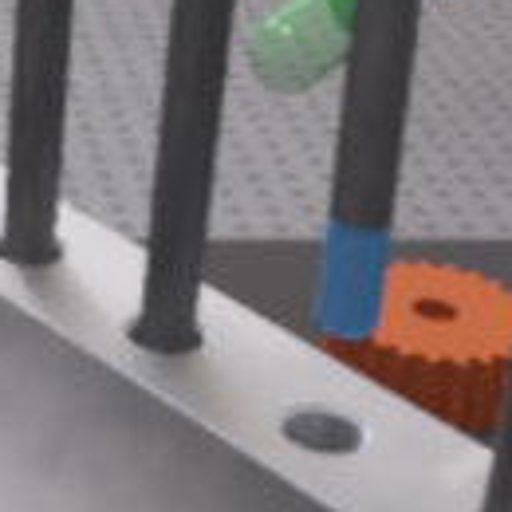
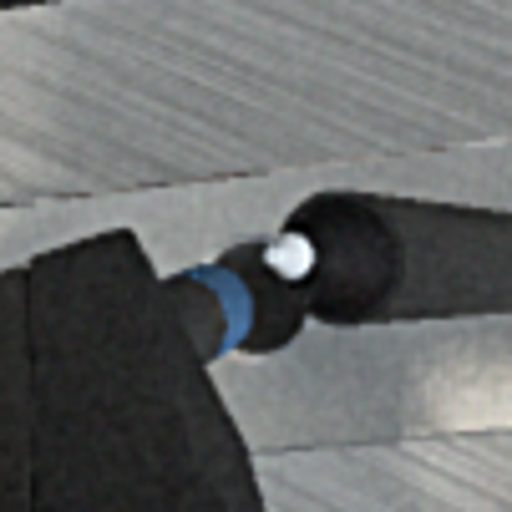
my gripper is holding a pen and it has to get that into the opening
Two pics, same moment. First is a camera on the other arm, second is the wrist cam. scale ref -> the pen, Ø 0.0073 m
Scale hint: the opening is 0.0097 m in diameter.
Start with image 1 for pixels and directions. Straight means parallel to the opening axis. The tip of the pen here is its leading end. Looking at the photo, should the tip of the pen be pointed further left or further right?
It should be pointed further left.
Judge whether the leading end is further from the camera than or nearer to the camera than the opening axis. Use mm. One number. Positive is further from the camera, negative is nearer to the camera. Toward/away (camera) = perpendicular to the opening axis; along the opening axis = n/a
0.6
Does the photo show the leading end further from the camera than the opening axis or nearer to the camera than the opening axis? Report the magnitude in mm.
Further, 0.6 mm
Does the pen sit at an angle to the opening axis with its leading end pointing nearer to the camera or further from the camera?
Nearer
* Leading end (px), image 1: [346, 329]
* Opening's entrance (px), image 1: [324, 428]
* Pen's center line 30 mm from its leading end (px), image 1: [379, 68]
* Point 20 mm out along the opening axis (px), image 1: [350, 276]
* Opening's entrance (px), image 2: [253, 297]
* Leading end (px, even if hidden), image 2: [209, 309]
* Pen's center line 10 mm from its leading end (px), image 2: [187, 320]
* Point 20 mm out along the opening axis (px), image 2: [184, 299]
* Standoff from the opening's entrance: 13.1 mm
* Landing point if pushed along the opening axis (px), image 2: [253, 307]
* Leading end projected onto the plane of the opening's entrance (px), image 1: [330, 426]
